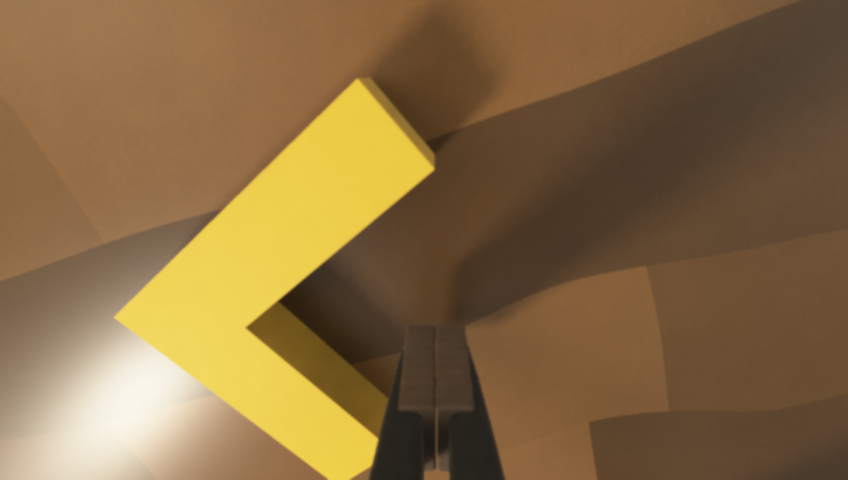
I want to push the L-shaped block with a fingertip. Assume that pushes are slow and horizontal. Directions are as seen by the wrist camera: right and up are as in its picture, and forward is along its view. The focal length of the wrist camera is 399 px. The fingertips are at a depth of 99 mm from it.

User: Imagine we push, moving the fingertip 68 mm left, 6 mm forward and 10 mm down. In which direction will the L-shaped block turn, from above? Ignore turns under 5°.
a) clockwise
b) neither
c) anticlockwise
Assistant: a
